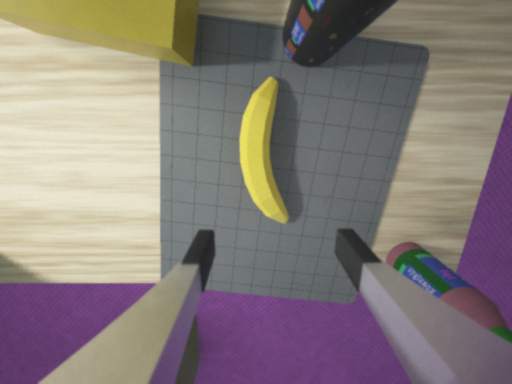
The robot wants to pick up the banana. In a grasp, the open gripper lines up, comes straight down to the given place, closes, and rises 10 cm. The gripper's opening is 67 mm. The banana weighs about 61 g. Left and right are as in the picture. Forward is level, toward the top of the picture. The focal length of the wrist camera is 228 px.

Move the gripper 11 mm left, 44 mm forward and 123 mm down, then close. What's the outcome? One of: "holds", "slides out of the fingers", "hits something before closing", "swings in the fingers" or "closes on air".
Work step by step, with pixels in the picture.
Open fingertips: [222, 142] and [288, 141]
Their height above the table: 6 mm
Way in: clear.
The fingers overlap it by 20 mm from their tips.
Width at the pads: 29 mm
Once gripped, the pads press on it head-on.
Weight: about 61 g
Center of mass: [261, 159], 19 mm horizontally from the middle of where it's gripped
The pads can hold that.
Answer: holds
